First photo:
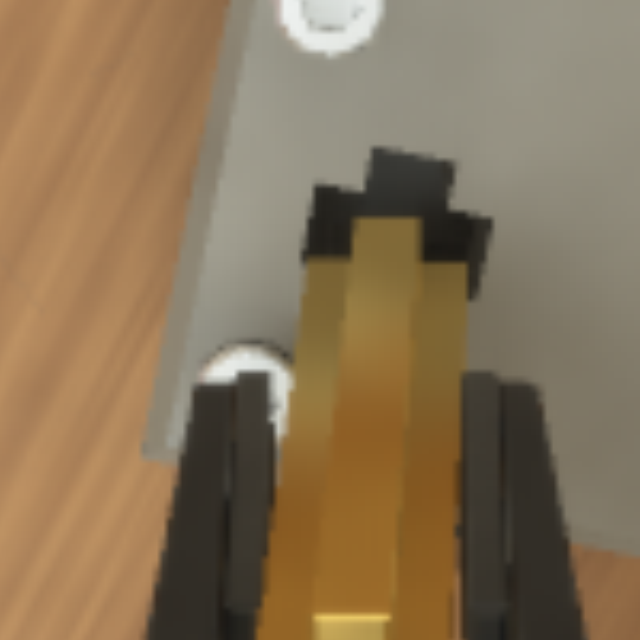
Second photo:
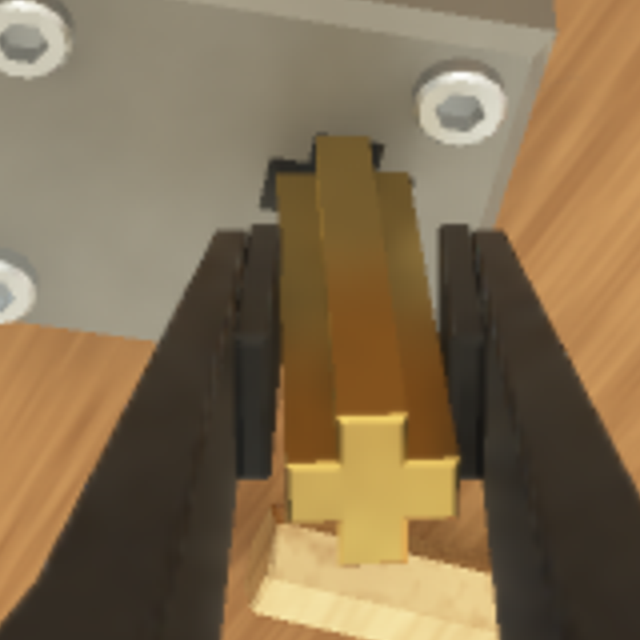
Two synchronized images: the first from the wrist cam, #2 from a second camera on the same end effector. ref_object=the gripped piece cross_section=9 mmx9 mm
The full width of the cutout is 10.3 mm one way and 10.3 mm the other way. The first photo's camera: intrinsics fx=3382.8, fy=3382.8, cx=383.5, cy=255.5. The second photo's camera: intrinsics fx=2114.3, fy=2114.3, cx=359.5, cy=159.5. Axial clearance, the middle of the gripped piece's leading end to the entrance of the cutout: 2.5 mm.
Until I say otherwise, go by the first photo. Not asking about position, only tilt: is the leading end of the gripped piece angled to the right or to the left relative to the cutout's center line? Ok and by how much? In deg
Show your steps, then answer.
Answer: Leading end at (388, 286)
30 mm back along its center line: (360, 593)
If it were straight, that would be at (391, 425)
The difference has a component of 31.1 px to the left
At about 20.87 px/mm, that's 31.1 / 20.87 = 1.5 mm
Its back end leans asin(1.5 / 30) = 3° that way, so its leading end points to the right
=> right, 3°

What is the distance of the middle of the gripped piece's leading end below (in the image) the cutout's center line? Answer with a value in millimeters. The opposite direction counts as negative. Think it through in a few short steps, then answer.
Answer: Leading end at (388, 286), cutout at (396, 241)
Gap along the axis ≈ 2.5 mm
Pushed straight in, it lands at (387, 276)
Its miss has a component of 35.1 px toward the bottom of the picture
Scale that way ≈ 17.21 px/mm
Offset = 35.1 / 17.21 = 2.0 mm
=> 2.0

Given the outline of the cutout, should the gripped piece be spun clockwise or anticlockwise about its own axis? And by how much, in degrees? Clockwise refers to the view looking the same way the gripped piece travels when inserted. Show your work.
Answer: Across its leading end, its midline runs from (307, 284) to (468, 288)
Matched to the cutout, that would run from (309, 271) to (466, 302)
So it's rolled about 11° anticlockwise
=> clockwise, 11°

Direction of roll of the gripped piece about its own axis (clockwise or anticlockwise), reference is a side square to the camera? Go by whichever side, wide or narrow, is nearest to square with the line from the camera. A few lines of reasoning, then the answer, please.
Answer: Across its leading end, its midline runs from (307, 284) to (468, 288)
Square to the camera, that would run from (308, 279) to (468, 293)
So it's rolled about 5° anticlockwise
=> anticlockwise

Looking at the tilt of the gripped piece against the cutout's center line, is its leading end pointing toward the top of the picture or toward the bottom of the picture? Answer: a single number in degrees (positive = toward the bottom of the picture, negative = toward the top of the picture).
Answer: -17

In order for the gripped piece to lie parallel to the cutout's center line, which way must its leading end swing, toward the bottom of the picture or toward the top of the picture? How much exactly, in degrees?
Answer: down, 17°

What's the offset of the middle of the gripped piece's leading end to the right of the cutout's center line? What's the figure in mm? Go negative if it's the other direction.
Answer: -0.5
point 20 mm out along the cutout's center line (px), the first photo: (399, 323)
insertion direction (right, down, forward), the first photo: [0.00, -0.21, 0.98]
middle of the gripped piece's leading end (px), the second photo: (342, 195)
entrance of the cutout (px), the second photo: (336, 194)
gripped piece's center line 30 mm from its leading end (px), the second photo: (364, 413)
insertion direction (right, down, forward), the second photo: [0.00, -0.64, 0.77]
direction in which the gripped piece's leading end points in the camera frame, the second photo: [-0.05, -0.39, 0.92]
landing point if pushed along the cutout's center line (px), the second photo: (343, 172)
